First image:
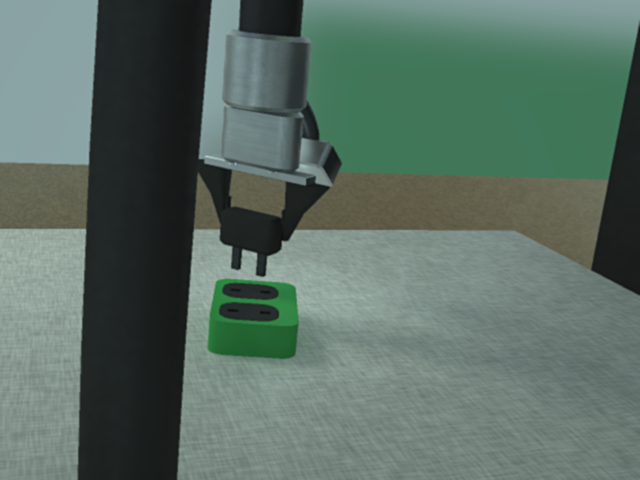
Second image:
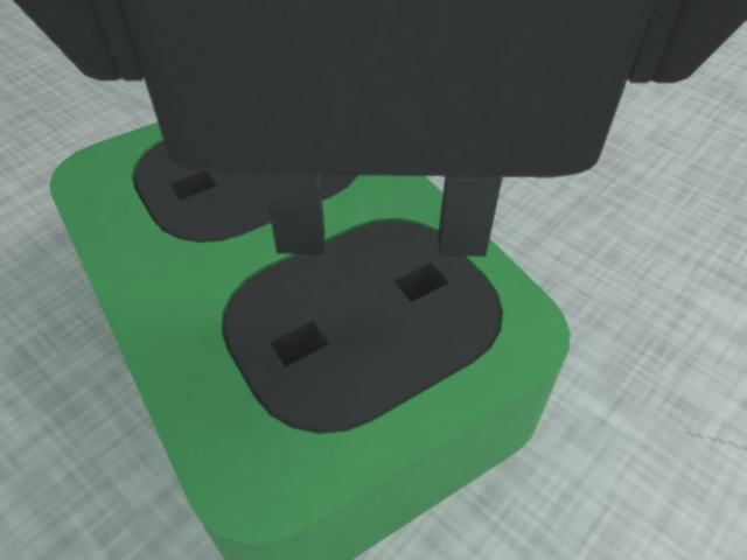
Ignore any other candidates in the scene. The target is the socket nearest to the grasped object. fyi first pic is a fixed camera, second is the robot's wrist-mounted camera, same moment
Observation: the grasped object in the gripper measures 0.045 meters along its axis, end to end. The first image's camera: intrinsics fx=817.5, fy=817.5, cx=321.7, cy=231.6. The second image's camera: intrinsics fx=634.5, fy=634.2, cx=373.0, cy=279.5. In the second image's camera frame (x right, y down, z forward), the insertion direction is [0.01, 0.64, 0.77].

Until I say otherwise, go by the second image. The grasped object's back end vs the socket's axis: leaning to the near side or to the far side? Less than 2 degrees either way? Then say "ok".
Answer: ok
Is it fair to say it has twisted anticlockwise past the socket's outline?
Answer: No
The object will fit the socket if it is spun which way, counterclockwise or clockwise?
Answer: counterclockwise
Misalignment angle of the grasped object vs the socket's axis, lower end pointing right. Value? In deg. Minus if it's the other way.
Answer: 0
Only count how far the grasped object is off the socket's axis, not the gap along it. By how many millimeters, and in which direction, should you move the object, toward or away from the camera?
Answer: 0.7 mm toward the camera
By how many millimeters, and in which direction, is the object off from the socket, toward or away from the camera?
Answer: 0.7 mm away from the camera
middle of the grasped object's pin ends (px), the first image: (248, 272)
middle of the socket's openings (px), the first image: (250, 291)
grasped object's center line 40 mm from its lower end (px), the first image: (252, 219)
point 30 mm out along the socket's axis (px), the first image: (253, 252)
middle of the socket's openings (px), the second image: (362, 311)
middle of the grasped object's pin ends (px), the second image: (381, 246)
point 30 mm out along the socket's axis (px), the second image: (357, 158)
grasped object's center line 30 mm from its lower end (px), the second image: (384, 47)
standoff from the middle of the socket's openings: 1.39 cm
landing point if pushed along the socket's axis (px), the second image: (380, 307)
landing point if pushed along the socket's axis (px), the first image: (246, 290)
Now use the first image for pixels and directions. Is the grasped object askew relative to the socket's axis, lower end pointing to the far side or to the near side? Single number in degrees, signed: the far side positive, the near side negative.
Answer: -1
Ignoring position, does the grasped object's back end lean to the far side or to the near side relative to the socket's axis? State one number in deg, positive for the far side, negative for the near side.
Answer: 1
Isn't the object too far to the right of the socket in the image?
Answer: No
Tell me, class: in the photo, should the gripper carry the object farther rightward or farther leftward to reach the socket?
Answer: It should carry it farther rightward.
